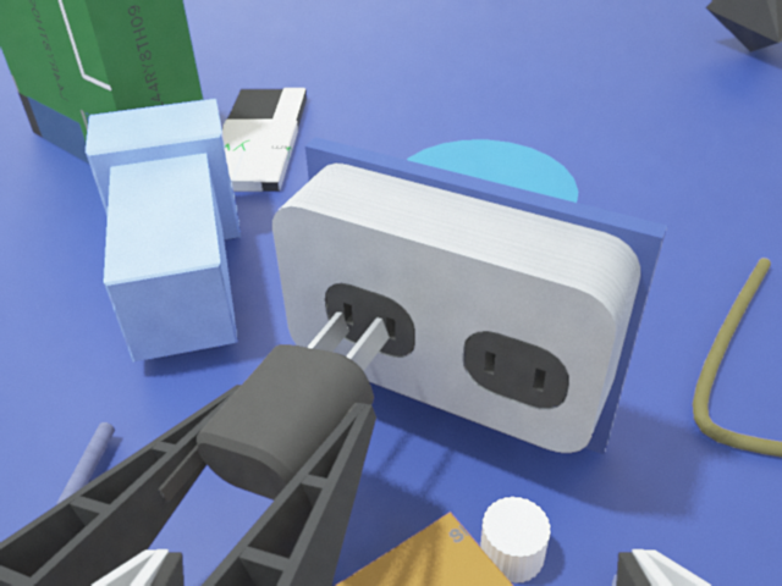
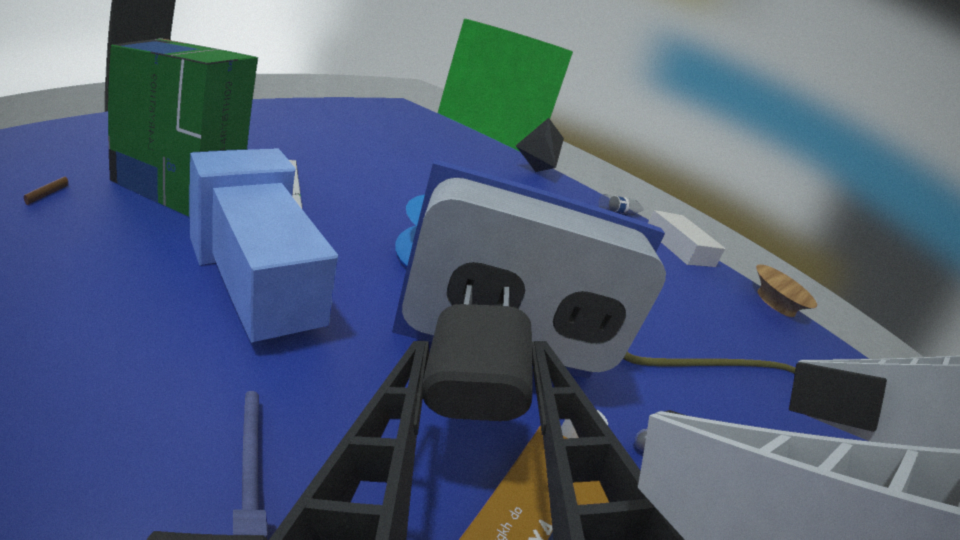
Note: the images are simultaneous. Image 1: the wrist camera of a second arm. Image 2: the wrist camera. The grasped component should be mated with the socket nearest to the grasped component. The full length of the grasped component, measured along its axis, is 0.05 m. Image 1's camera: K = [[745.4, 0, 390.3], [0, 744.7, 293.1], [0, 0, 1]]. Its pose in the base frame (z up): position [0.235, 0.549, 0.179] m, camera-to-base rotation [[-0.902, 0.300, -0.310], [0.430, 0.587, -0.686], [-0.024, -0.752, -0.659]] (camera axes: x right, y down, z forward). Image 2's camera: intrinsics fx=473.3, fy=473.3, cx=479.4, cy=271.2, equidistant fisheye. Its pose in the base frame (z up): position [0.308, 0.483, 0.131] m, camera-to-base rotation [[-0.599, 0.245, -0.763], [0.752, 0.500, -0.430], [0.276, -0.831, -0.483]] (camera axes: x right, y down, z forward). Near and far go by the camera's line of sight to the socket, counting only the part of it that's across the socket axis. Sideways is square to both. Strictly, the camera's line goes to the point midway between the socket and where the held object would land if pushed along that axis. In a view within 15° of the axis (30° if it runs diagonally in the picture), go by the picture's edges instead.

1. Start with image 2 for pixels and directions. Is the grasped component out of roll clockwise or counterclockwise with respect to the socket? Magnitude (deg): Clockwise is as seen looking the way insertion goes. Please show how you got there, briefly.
Across its leading end, its midline runs from (467, 292) to (508, 293)
Matched to the socket, that would run from (468, 287) to (507, 298)
So it's rolled about 16° counterclockwise
Answer: counterclockwise, 16°

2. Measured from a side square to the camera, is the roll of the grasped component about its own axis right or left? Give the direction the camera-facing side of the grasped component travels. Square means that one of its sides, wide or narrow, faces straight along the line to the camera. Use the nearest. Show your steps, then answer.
Across its leading end, its midline runs from (467, 292) to (508, 293)
Square to the camera, that would run from (467, 290) to (508, 295)
So it's rolled about 5° left
Answer: left

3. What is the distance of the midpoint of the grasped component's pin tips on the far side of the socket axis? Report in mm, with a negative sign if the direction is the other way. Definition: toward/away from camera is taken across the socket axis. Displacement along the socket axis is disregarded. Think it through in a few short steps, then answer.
Image 2: leading end at (488, 293), socket at (485, 292)
Image 1: leading end at (363, 323), socket at (369, 321)
Let g be the gap along the axis, d the offset away from image 2's camera, and s the offset to the right in image 2
s ≈ 0.8 mm
In image 2 it looks 0.2 mm out along the axis: 0.53 g + 0.85 d = 0.2
In image 1 it looks 1.4 mm out along the axis: 0.78 g + 0.45 d - 0.43 s = 1.4
Solving: g = 3.3 mm, d = -1.8 mm
Answer: -1.8

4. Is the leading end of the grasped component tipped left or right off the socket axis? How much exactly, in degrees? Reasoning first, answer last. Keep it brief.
Leading end at (488, 293)
30 mm back along its center line: (481, 351)
If it were straight, that would be at (486, 348)
The difference has a component of 5.1 px left
At about 3.44 px/mm, that's 5.1 / 3.44 = 1.5 mm
Its tail end leans asin(1.5 / 30) = 3° that way, so its leading end points right
Answer: right, 3°

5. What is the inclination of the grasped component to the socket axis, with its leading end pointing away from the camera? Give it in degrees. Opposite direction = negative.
-2

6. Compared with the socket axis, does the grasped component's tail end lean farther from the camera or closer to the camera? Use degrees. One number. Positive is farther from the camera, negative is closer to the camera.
+2

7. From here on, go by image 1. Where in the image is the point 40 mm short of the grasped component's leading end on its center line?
(271, 439)

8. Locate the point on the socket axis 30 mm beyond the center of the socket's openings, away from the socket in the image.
(307, 399)

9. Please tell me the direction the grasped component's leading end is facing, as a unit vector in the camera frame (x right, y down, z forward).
[0.49, -0.62, 0.61]

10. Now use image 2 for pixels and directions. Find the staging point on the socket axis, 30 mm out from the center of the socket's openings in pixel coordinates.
(484, 346)

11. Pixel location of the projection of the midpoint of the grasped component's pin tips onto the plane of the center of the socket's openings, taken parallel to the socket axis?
(488, 287)

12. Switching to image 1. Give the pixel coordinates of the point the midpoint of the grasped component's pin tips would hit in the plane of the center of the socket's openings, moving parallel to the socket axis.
(369, 315)

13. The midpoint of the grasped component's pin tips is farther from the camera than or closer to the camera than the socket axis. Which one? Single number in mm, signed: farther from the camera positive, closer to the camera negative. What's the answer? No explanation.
-2.0

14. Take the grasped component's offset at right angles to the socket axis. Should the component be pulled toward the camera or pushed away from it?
pushed
